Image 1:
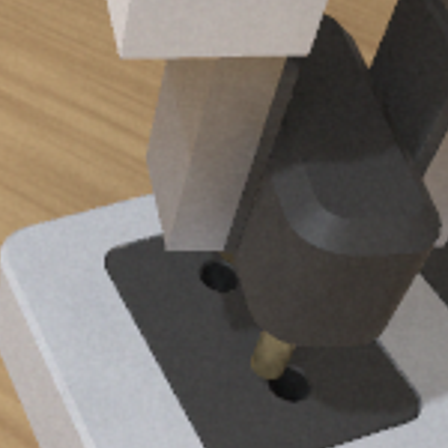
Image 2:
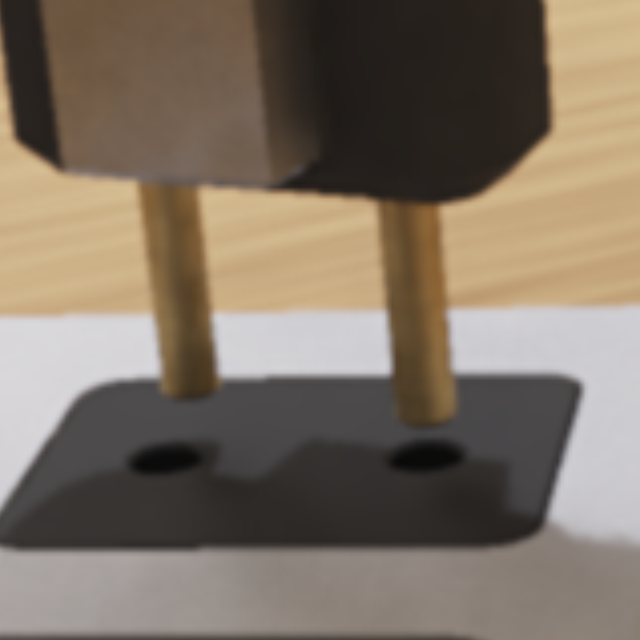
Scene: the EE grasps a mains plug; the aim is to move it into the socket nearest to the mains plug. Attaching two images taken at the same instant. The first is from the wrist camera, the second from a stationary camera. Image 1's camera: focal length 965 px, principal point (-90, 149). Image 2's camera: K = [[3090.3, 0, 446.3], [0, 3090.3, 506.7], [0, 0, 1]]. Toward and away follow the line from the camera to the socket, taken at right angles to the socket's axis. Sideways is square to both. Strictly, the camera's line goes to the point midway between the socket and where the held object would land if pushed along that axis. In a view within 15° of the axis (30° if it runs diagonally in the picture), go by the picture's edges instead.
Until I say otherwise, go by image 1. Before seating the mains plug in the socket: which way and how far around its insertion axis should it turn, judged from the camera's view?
counterclockwise 17°
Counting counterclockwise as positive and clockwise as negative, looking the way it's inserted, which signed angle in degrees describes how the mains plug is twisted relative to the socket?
-17°
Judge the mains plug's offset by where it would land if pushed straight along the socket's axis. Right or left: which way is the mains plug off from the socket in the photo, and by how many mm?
Left, 1.3 mm
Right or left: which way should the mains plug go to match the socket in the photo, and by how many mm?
Right, 1.3 mm
